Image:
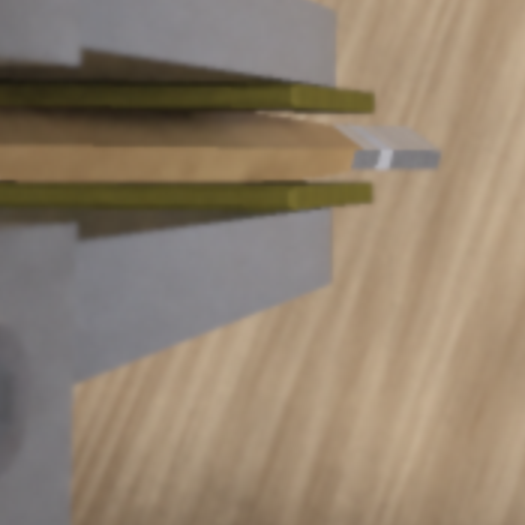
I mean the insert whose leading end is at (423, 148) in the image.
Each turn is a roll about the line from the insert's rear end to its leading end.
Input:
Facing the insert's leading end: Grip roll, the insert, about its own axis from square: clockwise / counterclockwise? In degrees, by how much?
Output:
counterclockwise, 22 deg
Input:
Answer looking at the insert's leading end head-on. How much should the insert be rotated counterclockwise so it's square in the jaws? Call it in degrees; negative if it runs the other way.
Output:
-22
